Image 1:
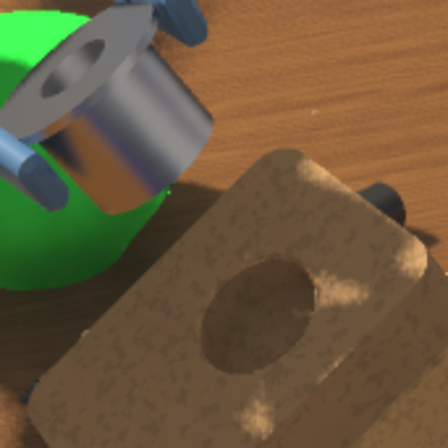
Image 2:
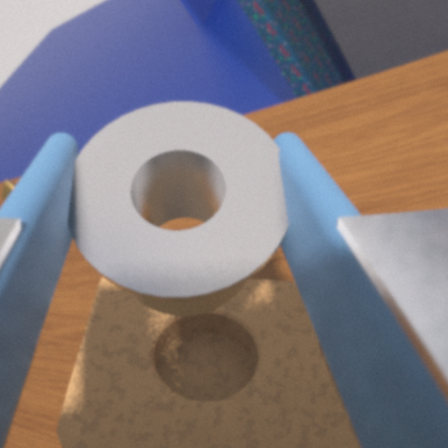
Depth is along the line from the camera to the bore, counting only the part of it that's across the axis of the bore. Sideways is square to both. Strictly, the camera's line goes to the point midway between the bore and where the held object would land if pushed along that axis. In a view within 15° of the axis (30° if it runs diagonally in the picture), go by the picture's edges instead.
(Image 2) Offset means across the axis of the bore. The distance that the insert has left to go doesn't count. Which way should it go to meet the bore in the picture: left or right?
Right
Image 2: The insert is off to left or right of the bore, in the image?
Left
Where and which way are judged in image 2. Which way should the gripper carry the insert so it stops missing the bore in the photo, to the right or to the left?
It should carry it to the right.
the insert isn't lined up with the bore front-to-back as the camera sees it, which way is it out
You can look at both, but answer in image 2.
forward, toward the camera
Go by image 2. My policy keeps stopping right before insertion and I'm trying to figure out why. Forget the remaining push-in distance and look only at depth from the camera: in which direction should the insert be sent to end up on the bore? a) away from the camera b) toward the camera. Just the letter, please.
a
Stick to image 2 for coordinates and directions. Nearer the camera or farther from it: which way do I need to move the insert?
Farther from it.
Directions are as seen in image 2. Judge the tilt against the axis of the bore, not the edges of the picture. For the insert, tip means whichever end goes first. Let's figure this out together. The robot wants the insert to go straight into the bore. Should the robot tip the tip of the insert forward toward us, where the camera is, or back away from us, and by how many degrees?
Forward toward us, 15 degrees.
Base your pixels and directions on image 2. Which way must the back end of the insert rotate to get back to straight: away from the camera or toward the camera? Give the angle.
Away from the camera, 15°
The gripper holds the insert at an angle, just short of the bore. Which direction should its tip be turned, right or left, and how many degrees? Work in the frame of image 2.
Left, 3 degrees
